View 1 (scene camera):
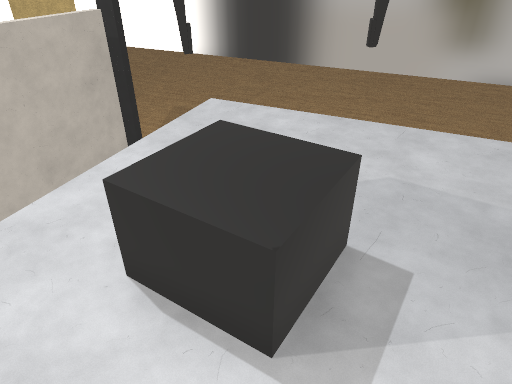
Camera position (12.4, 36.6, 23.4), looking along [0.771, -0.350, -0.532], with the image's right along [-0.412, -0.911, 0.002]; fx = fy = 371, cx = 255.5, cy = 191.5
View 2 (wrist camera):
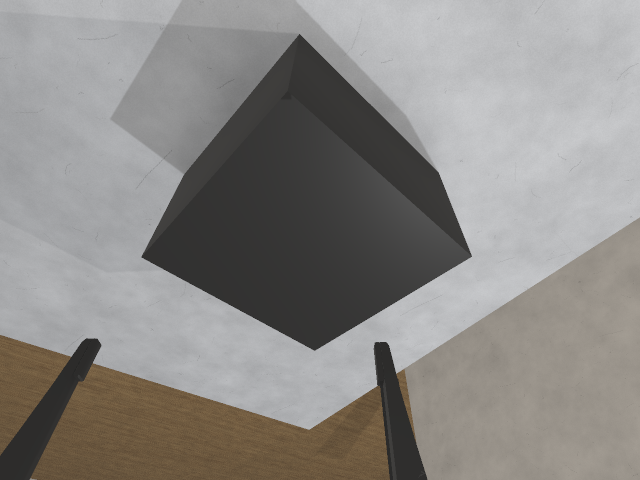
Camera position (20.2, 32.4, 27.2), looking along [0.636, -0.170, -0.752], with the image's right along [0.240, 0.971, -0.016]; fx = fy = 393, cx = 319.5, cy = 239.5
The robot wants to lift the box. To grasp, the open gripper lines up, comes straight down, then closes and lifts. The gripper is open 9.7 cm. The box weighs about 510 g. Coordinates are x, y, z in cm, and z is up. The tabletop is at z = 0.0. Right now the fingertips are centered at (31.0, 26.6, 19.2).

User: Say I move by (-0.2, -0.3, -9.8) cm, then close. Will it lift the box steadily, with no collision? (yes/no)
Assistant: no
